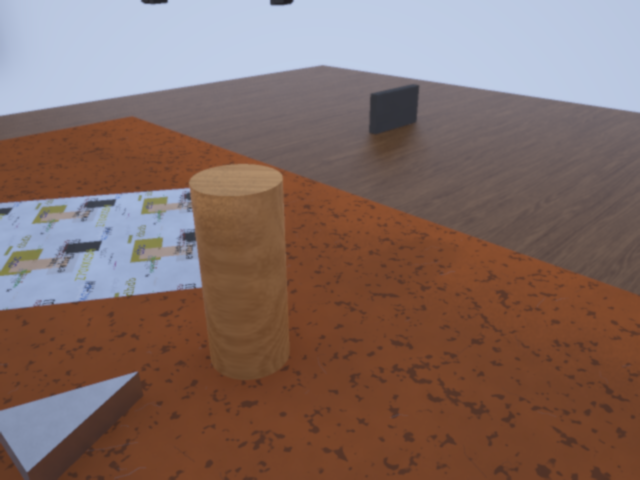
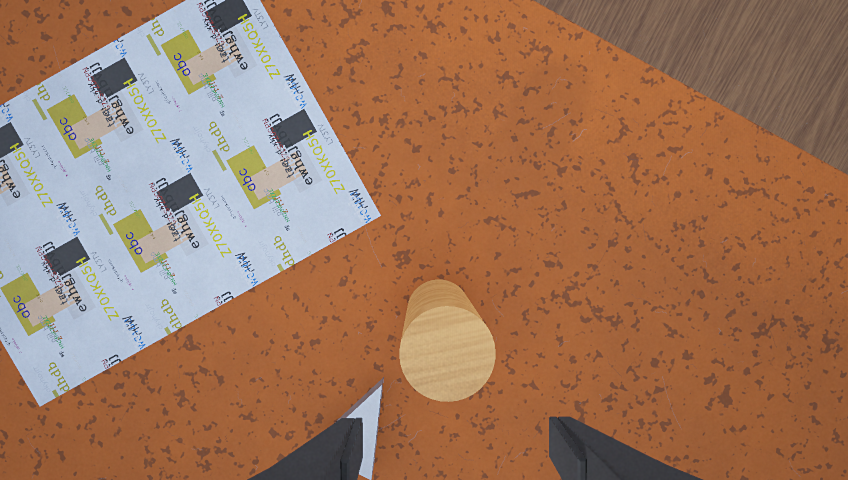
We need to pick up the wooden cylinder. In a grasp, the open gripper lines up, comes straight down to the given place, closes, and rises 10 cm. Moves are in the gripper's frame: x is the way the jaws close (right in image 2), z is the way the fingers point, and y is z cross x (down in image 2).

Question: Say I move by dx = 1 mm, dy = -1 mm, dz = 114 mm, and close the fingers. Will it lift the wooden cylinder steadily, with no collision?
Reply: Yes.
